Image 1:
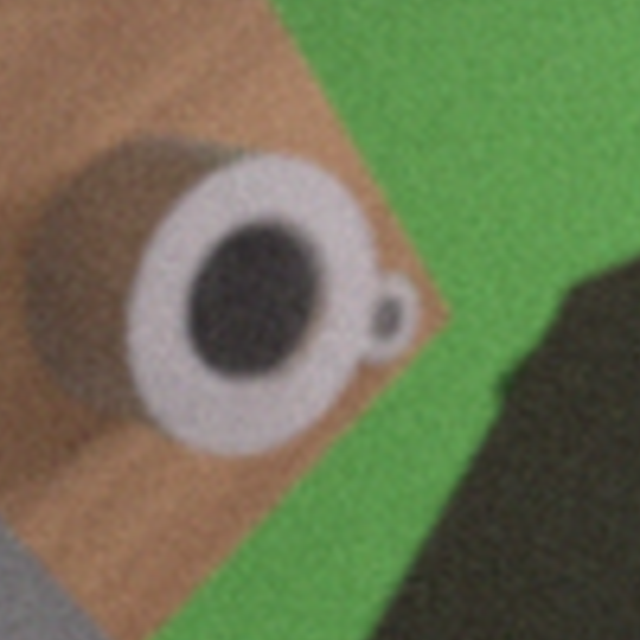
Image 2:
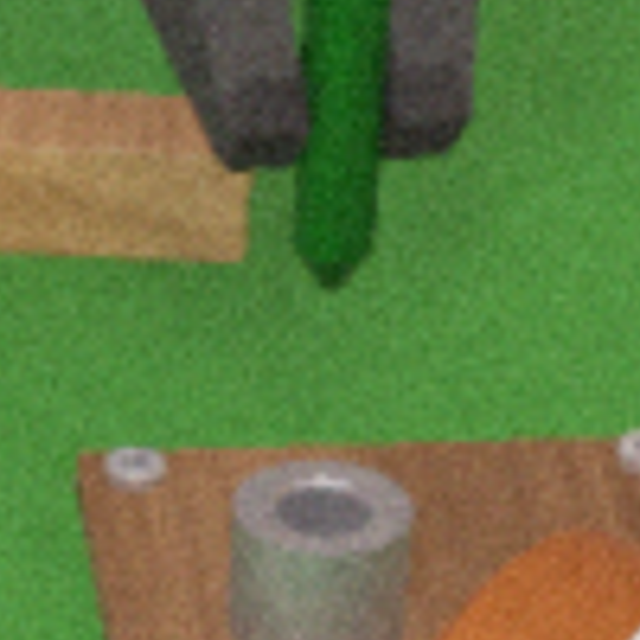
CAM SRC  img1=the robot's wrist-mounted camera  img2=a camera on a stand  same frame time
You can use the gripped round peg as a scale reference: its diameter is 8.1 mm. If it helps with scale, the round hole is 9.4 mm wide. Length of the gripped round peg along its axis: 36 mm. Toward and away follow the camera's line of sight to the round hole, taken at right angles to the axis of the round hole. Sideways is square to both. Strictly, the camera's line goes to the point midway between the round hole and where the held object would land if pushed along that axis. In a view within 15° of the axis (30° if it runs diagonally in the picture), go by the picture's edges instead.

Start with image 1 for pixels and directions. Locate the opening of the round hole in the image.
[258, 303]
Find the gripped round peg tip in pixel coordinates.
[506, 388]
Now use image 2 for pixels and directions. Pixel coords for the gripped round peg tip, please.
[330, 287]
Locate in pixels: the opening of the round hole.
[322, 506]
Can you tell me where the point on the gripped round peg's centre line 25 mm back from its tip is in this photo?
[344, 54]
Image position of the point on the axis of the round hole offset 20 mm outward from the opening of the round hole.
[333, 327]
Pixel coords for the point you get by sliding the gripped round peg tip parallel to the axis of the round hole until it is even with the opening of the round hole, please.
[317, 506]
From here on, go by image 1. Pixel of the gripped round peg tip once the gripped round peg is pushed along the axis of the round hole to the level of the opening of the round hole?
[260, 312]
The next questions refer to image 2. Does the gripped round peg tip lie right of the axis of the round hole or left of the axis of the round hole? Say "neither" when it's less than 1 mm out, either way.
neither
